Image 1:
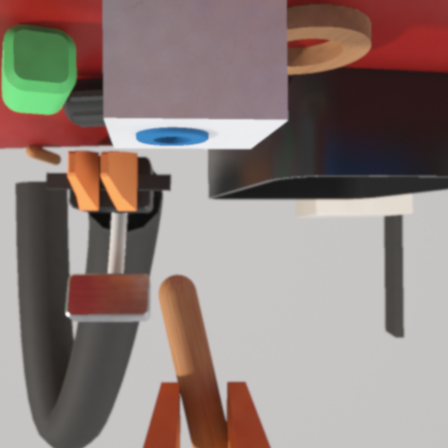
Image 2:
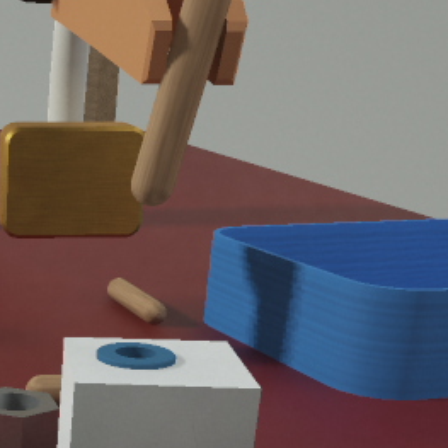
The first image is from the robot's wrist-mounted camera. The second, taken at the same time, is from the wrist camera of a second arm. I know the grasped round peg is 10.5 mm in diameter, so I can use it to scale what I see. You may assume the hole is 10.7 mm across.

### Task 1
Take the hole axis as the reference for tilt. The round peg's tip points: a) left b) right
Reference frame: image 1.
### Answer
a

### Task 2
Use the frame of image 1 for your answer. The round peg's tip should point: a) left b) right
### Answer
b

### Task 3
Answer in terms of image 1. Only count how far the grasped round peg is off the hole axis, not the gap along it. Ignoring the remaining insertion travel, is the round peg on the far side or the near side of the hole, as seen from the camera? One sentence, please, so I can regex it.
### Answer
It is on the near side.
